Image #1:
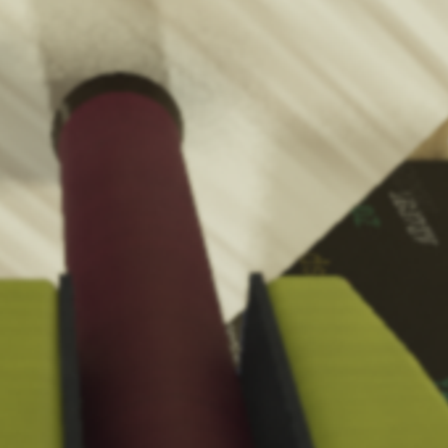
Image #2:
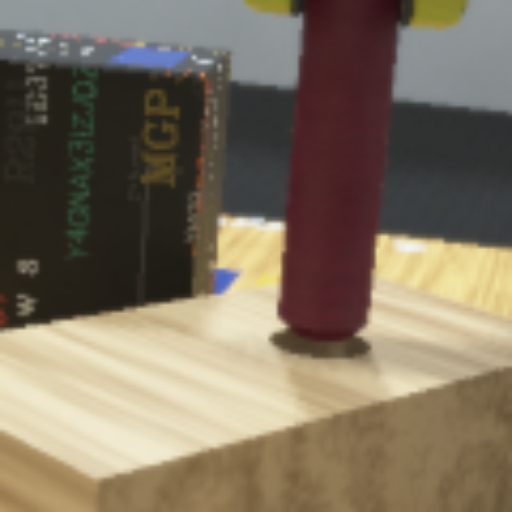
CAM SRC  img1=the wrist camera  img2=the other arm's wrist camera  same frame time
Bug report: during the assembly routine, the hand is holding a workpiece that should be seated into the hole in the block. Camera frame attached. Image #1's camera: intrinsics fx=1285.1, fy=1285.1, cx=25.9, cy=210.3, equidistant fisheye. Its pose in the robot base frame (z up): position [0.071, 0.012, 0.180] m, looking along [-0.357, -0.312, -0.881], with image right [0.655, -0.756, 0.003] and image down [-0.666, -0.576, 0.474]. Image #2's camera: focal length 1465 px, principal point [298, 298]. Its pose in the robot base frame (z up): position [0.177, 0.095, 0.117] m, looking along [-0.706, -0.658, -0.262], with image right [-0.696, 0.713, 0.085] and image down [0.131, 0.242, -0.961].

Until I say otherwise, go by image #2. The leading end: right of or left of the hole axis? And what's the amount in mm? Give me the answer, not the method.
0 mm
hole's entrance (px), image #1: [117, 134]
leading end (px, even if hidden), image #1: [118, 140]
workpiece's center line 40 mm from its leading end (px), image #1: [151, 366]
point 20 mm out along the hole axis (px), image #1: [132, 228]
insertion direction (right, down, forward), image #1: [0.00, -0.47, 0.88]
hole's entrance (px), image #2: [319, 342]
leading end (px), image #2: [321, 332]
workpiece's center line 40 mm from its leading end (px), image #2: [350, 33]
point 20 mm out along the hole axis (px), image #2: [333, 198]
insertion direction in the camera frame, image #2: [-0.08, 0.96, 0.26]
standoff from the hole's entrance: 2 mm
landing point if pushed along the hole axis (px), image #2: [320, 342]
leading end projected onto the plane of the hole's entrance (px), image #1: [117, 133]
